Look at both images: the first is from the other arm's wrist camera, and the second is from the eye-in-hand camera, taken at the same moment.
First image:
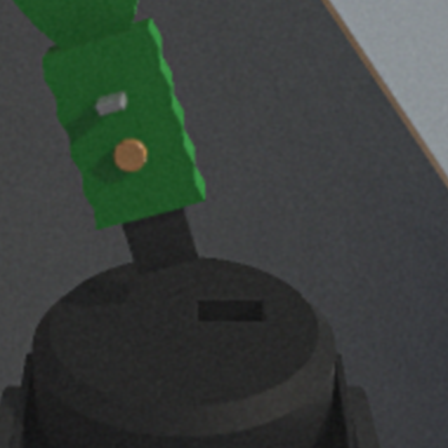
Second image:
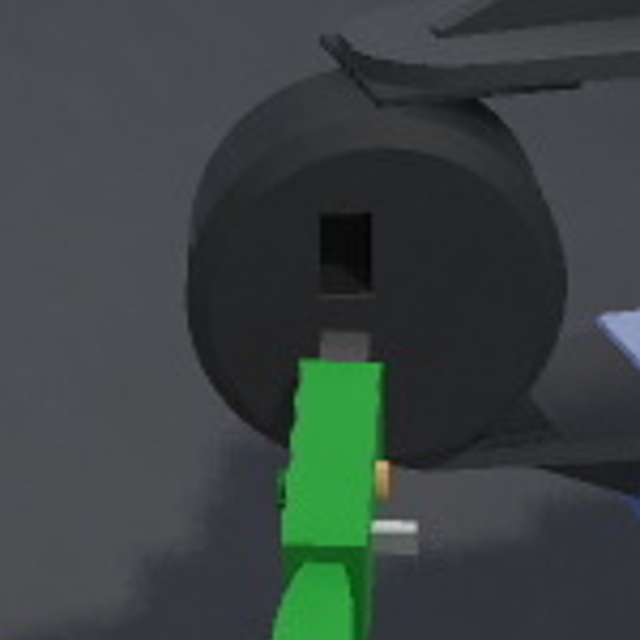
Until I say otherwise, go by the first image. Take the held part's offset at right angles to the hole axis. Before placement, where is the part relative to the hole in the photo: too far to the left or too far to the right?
It's too far to the left.
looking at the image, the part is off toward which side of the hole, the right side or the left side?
the left side
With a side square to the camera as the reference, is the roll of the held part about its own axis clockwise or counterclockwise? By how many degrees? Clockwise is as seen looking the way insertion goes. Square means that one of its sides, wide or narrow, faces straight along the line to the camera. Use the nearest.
8 degrees clockwise
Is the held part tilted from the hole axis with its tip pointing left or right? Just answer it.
right
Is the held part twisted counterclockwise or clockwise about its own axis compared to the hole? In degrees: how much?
1 degree counterclockwise
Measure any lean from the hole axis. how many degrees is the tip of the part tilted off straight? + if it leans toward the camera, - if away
+7°
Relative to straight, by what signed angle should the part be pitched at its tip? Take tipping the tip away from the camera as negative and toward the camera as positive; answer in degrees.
-7°
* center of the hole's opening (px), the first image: (229, 308)
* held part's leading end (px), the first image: (169, 260)
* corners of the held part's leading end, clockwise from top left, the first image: (140, 260), (199, 245), (199, 259), (138, 275)
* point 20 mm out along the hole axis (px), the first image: (233, 147)
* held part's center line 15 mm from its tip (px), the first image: (129, 135)
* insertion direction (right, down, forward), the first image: [0.00, 0.90, 0.44]
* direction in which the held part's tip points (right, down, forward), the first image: [0.28, 0.91, 0.32]
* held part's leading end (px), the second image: (346, 360)
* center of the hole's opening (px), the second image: (346, 256)
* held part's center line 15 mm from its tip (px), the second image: (334, 488)
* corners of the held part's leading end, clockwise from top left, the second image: (322, 328), (370, 330), (370, 390), (323, 389)
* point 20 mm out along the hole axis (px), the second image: (360, 359)
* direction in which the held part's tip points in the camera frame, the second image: [0.09, -0.74, 0.67]
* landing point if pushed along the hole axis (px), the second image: (342, 328)
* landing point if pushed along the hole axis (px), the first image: (169, 307)
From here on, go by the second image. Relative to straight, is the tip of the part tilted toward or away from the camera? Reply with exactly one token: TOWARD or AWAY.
TOWARD
